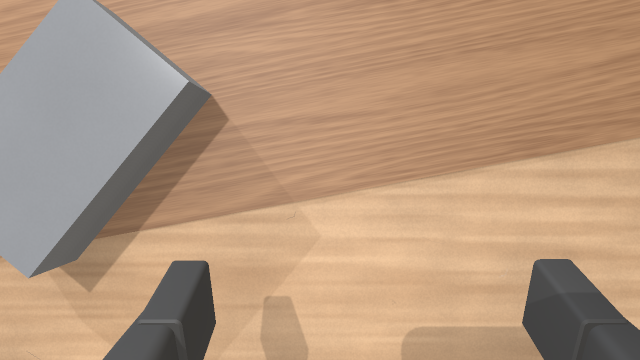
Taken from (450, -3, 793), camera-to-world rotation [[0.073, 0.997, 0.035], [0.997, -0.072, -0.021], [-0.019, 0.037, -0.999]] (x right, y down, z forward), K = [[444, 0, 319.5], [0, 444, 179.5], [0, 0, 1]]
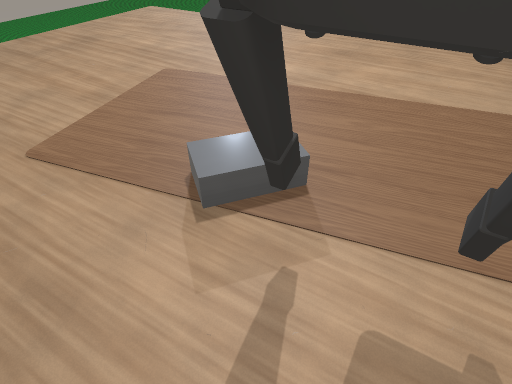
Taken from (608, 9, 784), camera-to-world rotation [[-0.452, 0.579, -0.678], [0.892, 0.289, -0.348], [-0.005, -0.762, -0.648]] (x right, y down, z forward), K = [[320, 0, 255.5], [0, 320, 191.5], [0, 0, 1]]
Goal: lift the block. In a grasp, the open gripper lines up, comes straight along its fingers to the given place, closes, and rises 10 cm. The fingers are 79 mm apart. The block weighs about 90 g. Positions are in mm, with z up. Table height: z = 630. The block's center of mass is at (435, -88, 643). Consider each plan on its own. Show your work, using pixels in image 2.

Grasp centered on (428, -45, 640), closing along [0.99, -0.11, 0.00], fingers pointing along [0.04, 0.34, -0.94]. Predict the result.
Open fingertips: (275, 209) and (324, 153)
Their height above the table: 10 mm
Way in: clear.
The fingers overlap it by 22 mm from their tips.
They meet a corner or a slope.
That's too steep for friction to hold.
Answer: It slips out as the fingers close.

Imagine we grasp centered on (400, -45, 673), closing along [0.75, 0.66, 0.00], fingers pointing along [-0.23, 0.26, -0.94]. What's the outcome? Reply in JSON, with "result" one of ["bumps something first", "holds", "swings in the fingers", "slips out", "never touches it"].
Open fingertips: (301, 98) and (344, 150)
Their height above the table: 43 mm
Way in: clear.
Between the pads: nothing. They close 37 mm to the side of it.
Answer: {"result": "never touches it"}

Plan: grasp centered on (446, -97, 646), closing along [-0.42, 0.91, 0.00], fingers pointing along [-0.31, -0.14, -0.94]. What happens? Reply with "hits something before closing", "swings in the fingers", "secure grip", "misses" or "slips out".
Open fingertips: (175, 165) and (282, 166)
Their height above the table: 16 mm
Way in: a finger hits the block at (283, 161).
Answer: hits something before closing

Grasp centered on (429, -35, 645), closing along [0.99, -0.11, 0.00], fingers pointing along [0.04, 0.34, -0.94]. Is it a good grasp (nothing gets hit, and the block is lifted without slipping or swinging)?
Open fingertips: (289, 209) and (337, 151)
Their height above the table: 15 mm
Way in: clear.
The fingers overlap it by 16 mm from their tips.
They meet a corner or a slope.
That's too steep for friction to hold.
Answer: No.
